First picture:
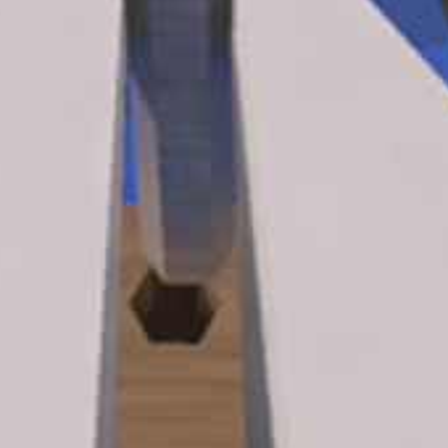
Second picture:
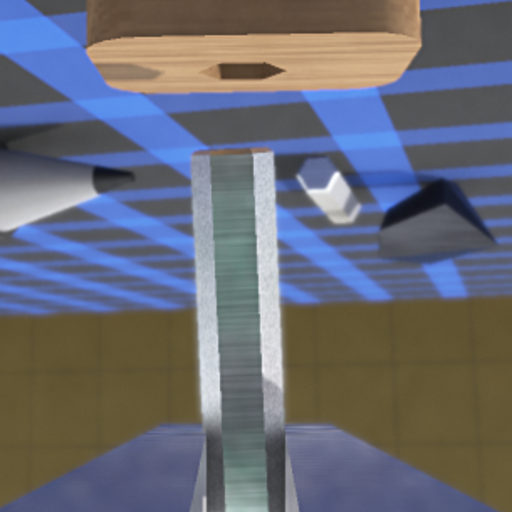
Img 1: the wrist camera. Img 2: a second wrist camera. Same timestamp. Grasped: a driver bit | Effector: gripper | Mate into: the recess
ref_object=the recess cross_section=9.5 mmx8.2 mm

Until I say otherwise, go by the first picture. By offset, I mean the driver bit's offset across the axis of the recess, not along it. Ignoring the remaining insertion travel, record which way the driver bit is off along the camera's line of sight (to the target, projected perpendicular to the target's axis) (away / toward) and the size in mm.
Away, 2.1 mm
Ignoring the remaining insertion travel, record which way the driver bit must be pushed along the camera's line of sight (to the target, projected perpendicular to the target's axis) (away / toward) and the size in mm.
Toward, 2.1 mm
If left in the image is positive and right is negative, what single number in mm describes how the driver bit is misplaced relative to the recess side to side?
-1.3 mm
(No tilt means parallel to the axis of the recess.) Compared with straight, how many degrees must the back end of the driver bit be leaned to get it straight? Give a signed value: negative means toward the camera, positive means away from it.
-10°
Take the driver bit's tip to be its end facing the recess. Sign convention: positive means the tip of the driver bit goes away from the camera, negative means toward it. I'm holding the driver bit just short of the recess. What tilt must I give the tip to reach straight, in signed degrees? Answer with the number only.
10
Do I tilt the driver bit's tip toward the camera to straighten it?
No.
